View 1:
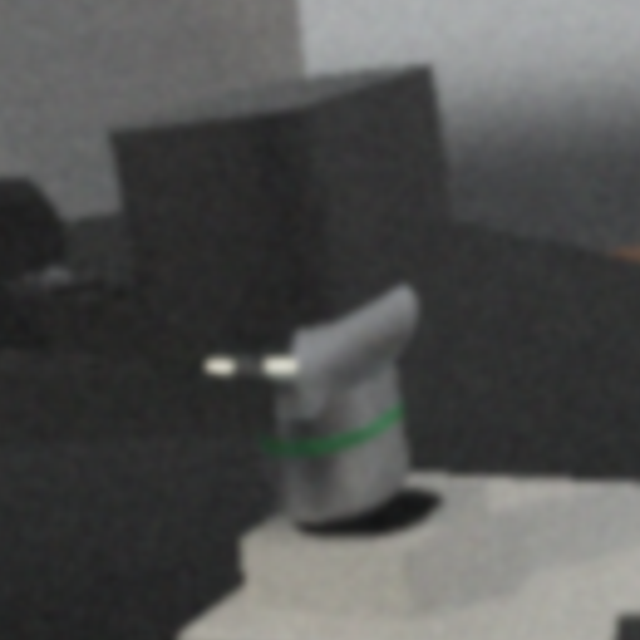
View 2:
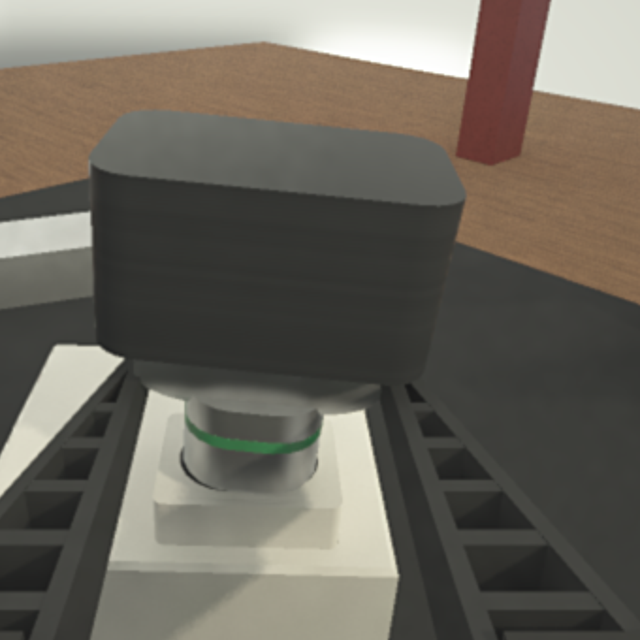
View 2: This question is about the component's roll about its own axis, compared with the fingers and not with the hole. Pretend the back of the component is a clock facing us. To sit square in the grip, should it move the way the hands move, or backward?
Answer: It should move backward, 3°.
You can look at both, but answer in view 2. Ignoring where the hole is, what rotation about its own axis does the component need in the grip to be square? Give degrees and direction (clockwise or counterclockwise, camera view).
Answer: 3° counterclockwise
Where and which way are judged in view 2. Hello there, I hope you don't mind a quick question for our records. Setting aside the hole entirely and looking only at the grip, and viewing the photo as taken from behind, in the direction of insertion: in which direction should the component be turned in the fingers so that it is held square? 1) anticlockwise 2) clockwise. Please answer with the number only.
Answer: 1
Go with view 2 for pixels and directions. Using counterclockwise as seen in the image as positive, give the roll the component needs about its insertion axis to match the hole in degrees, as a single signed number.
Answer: 3
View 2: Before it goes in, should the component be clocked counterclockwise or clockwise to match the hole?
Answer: counterclockwise
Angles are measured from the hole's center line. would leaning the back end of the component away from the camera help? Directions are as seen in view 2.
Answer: yes
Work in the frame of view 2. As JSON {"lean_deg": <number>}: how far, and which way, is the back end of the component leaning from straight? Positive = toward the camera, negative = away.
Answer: {"lean_deg": 3}
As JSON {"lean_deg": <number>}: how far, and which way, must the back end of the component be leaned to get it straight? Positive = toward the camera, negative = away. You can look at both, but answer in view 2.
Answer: {"lean_deg": -3}
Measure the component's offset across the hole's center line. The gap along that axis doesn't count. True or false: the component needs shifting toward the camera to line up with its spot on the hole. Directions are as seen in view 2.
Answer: False
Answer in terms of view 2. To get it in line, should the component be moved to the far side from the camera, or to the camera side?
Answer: To the far side from the camera, 4.5 mm.
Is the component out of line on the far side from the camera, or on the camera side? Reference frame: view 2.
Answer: On the camera side, 4.5 mm.
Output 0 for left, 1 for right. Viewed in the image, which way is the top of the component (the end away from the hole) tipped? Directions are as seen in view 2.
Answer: 1
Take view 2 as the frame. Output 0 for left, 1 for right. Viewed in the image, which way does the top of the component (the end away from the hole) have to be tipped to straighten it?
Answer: 0
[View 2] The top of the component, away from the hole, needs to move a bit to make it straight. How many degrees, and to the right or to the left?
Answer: 3° to the left
